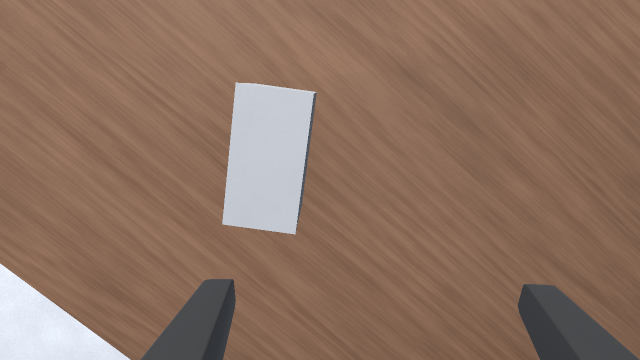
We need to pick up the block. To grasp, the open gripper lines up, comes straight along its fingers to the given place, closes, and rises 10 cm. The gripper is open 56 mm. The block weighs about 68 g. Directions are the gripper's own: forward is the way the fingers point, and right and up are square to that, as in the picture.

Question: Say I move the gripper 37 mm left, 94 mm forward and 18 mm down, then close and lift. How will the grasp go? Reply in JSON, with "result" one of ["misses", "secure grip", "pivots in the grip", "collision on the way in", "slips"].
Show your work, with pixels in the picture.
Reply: Open fingertips: (190, 166) and (328, 167)
Their height above the table: 40 mm
Way in: clear.
The fingers overlap it by 6 mm from their tips.
Width at the pads: 30 mm
Once gripped, the pads press on it about 5° from head-on.
Weight: about 68 g
Center of mass: (273, 152)
The pads can hold that.
Answer: {"result": "secure grip"}

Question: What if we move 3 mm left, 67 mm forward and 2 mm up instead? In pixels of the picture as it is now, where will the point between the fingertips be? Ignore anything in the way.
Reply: (348, 148)
